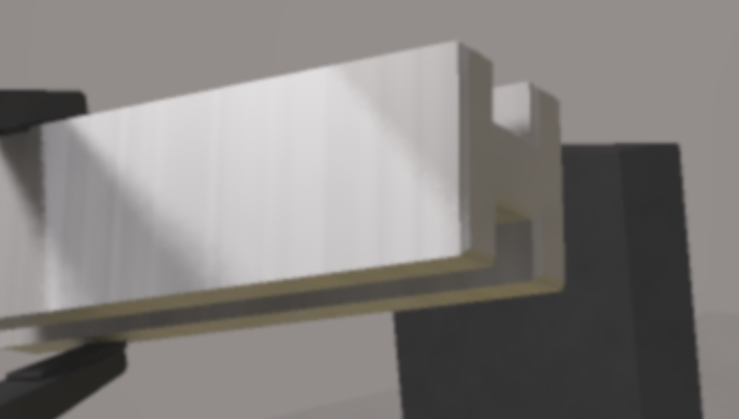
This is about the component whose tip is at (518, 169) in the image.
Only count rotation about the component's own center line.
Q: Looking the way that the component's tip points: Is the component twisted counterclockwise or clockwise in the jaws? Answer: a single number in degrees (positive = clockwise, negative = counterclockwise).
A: -22
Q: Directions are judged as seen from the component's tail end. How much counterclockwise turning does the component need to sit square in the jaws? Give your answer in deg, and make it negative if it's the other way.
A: -22
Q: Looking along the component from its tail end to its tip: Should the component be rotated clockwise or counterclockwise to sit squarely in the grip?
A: Clockwise
